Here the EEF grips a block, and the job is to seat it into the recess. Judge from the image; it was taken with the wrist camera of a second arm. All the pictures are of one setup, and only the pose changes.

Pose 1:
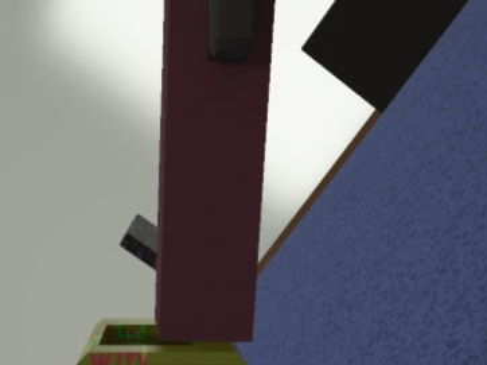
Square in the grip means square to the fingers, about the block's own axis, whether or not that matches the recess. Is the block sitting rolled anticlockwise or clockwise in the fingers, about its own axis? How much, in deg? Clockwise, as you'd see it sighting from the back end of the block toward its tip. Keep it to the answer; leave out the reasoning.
2° clockwise
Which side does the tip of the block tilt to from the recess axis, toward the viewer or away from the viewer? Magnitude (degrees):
2° away
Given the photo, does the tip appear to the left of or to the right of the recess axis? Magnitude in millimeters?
11 mm right
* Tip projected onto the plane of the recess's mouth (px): (200, 333)
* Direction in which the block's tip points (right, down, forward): [-0.03, 0.97, 0.24]
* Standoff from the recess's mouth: 1 mm

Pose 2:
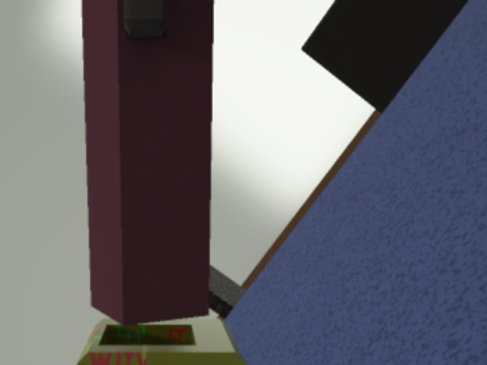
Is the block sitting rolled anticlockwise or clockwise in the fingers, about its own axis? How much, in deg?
25° anticlockwise
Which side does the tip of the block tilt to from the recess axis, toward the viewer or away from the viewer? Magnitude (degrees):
2° away
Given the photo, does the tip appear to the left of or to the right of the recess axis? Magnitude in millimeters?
0 mm
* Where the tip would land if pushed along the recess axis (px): (148, 334)
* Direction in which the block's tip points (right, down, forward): [0.00, 0.97, 0.25]
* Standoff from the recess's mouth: 5 mm

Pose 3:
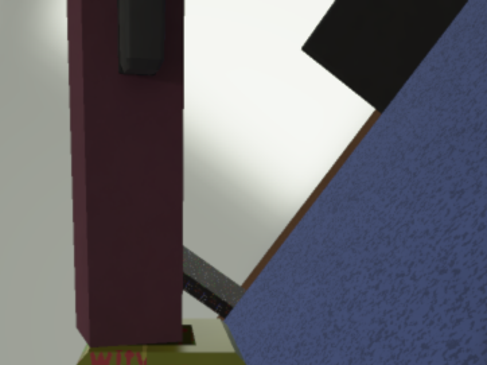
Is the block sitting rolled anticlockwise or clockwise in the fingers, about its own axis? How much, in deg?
0°
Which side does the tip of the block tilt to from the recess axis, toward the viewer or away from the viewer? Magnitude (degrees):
0°
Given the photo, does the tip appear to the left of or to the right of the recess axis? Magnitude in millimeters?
5 mm left
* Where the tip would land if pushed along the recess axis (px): (126, 334)
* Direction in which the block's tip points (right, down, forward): [0.00, 0.98, 0.21]
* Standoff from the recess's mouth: 0 mm

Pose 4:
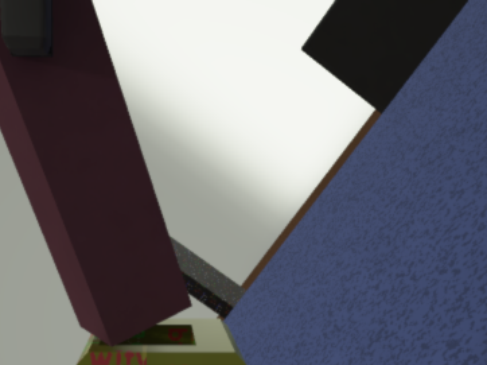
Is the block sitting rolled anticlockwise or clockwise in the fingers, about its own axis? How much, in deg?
24° anticlockwise
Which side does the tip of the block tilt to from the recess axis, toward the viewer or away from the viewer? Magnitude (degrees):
10° away
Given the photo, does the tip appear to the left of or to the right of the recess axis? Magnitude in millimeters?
3 mm left
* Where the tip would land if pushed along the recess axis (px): (134, 334)
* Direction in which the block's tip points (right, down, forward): [0.31, 0.88, 0.36]
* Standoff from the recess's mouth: 4 mm

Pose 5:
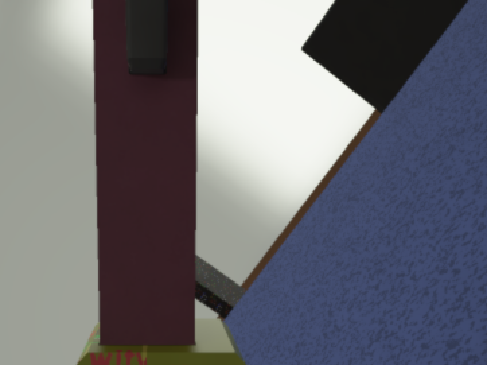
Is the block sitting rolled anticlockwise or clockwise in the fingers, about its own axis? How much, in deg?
0°
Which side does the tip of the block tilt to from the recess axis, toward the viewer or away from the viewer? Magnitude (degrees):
0°
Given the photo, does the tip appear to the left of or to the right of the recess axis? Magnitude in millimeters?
0 mm
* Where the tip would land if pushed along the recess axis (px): (148, 334)
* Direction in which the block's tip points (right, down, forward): [0.00, 0.98, 0.21]
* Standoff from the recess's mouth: 0 mm

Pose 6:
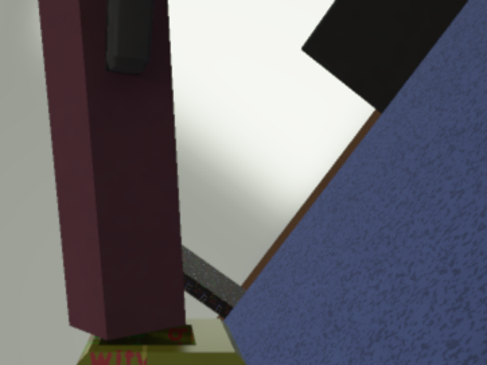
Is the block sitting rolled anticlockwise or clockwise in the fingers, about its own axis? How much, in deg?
13° anticlockwise
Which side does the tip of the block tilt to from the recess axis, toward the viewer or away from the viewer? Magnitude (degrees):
0°
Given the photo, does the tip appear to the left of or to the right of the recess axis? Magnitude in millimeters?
5 mm left
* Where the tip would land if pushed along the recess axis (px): (126, 330)
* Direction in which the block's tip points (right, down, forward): [0.06, 0.97, 0.21]
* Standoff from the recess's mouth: 1 mm
